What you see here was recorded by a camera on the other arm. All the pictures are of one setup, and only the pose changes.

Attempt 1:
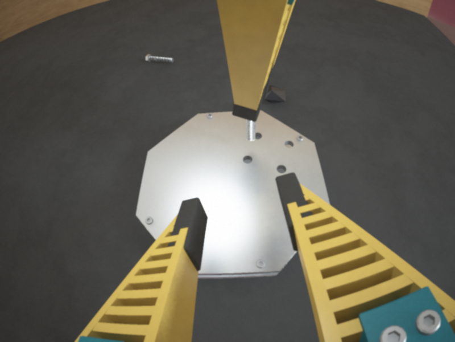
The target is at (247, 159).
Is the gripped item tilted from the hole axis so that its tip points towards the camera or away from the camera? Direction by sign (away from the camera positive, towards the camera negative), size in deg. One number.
0
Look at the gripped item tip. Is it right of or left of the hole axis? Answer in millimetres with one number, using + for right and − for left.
2.3
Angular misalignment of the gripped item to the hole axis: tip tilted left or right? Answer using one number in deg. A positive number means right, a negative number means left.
0
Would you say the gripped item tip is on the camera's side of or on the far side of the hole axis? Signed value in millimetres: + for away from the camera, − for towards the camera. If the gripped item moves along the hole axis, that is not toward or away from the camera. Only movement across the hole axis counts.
9.8
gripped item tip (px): (250, 138)
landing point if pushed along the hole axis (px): (250, 148)

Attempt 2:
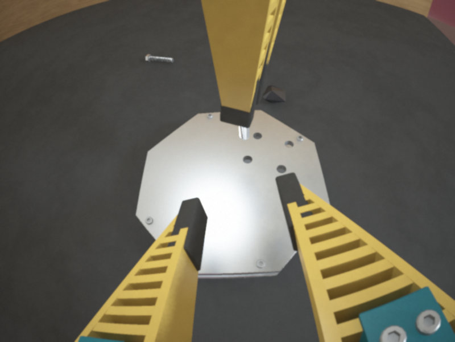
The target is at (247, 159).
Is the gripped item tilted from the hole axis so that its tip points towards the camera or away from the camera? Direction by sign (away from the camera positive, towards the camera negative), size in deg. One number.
12
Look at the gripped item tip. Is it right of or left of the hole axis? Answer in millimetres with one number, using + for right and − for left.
-1.7
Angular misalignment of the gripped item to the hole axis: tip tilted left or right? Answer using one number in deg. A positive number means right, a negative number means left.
0
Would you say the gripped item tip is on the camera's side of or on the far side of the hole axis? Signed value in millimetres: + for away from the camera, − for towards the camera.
-0.9
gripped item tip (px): (244, 135)
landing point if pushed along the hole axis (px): (245, 160)

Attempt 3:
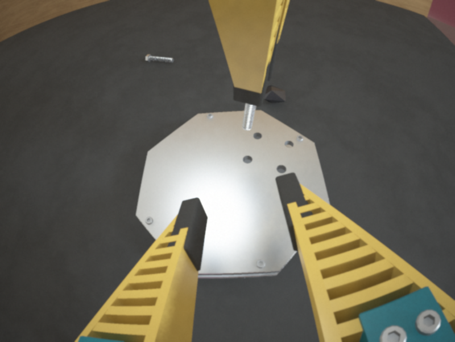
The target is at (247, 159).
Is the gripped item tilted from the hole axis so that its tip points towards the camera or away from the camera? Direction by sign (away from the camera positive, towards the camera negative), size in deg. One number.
2
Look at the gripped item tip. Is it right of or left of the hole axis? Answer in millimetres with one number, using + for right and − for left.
-0.2
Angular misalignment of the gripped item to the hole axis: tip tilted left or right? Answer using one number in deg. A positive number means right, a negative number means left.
-8
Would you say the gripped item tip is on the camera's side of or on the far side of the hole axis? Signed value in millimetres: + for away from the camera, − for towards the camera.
2.1
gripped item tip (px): (246, 126)
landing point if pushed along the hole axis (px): (247, 157)

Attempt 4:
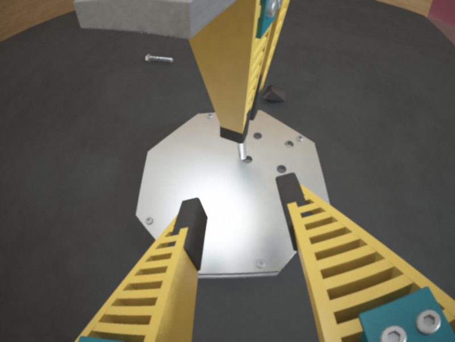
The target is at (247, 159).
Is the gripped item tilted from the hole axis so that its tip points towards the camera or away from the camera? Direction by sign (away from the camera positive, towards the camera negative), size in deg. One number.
-1
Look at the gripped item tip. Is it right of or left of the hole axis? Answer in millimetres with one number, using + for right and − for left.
-3.6
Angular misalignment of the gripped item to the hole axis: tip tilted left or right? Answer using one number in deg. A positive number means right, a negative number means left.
1
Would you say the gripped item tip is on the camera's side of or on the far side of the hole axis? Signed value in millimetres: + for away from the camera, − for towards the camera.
1.1
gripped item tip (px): (242, 156)
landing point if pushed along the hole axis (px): (242, 158)

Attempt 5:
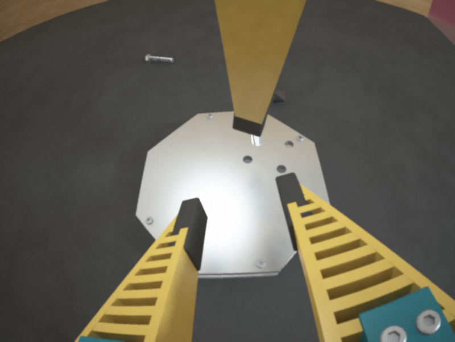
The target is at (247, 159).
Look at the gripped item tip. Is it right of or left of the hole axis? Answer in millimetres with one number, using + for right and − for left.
5.9
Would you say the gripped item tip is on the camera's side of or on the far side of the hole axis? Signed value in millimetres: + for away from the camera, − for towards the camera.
-2.5
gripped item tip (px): (257, 142)
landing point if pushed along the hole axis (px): (256, 162)

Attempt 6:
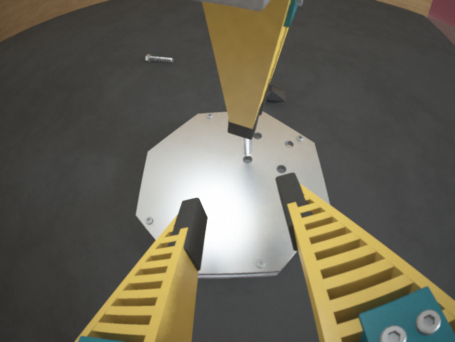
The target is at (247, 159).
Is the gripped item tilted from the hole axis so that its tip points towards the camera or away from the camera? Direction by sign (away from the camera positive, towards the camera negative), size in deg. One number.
0
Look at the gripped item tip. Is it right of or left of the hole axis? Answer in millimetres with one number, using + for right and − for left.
0.0
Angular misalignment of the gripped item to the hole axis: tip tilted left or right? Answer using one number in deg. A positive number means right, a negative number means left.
0
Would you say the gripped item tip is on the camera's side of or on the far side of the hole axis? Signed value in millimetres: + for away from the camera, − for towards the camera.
0.0
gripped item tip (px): (247, 152)
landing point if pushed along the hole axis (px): (247, 159)

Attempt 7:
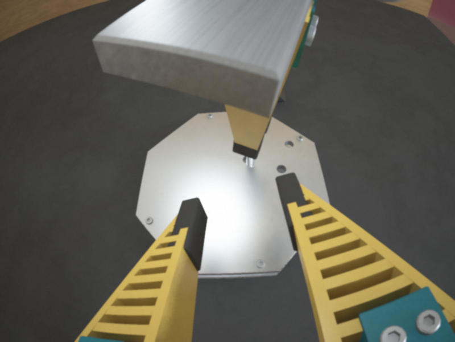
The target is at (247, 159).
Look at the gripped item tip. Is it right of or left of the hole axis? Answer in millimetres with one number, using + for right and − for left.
2.1
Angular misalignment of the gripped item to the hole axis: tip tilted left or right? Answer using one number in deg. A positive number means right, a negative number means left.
-2
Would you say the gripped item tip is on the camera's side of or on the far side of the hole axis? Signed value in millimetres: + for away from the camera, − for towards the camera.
-4.0
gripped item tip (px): (250, 164)
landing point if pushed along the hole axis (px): (250, 164)

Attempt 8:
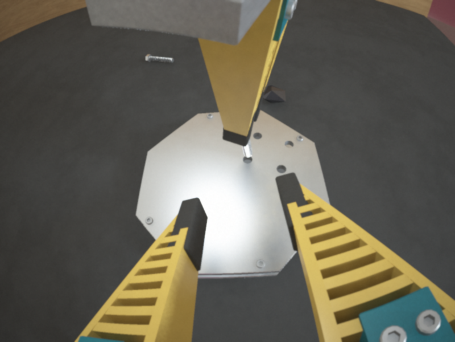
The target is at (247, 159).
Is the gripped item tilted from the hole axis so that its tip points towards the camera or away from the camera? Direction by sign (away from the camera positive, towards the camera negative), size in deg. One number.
4
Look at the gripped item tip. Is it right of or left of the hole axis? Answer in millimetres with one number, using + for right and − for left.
0.4
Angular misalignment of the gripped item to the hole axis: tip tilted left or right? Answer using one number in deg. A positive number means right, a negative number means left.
5
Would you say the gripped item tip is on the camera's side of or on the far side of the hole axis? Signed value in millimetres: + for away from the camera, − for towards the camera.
1.7
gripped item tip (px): (248, 153)
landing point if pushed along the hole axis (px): (248, 157)
